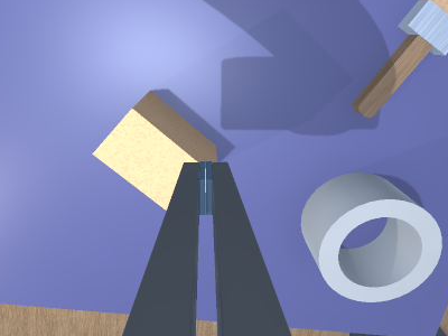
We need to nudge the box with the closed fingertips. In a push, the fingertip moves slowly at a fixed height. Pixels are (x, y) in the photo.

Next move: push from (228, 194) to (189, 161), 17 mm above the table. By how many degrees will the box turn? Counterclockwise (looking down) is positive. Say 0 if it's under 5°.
0
